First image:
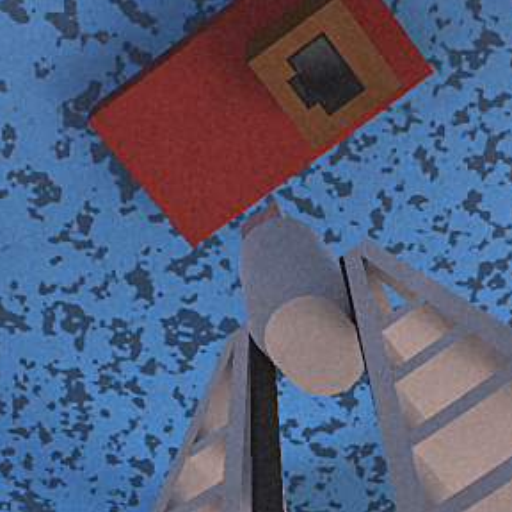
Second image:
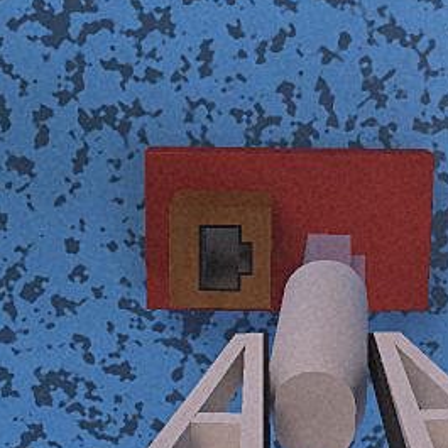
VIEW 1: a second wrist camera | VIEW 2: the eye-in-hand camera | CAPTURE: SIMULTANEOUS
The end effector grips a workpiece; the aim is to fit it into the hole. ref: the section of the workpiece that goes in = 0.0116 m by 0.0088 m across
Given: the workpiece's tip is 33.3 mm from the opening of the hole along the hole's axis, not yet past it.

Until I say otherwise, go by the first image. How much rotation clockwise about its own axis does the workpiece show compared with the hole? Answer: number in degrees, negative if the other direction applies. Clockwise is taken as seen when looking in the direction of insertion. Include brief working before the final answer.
Across its tip, its midline runs from (258, 259) to (304, 223)
Matched to the hole, that would run from (257, 258) to (304, 223)
So it's rolled about 1° counterclockwise
=> -1
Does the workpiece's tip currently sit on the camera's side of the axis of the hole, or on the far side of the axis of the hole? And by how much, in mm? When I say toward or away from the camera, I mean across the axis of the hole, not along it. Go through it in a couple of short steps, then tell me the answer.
The first image: tip at (281, 241), hole at (326, 74)
The second image: tip at (329, 268), hole at (219, 258)
Let g be the gap along the axis, d the offset away from the first image's camera, and s the offset to the right in the first image
s ≈ -15.0 mm
In the first image it looks 19.2 mm out along the axis: 0.27 g + 0.95 d + 0.16 s = 19.2
In the second image it looks -1.3 mm out along the axis: 0.26 g - 0.95 d - 0.16 s = -1.3
Solving: g = 33.8 mm, d = 13.1 mm
=> 13.1 mm to the far side
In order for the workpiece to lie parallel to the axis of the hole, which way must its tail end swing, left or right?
Left
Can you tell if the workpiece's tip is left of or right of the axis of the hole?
Left
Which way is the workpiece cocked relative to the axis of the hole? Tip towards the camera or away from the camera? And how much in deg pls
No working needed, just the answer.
9° away
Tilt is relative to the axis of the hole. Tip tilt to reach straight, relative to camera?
9° toward the camera.
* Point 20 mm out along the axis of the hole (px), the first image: (341, 105)
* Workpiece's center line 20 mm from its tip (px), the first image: (294, 280)
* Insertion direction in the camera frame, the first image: [-0.04, -0.21, 0.98]
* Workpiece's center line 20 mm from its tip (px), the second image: (323, 325)
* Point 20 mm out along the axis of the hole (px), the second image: (214, 287)
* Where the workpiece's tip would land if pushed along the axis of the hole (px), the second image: (316, 222)
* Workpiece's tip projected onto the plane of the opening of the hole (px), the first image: (267, 165)
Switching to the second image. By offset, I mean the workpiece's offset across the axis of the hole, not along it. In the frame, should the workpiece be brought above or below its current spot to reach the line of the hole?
Below
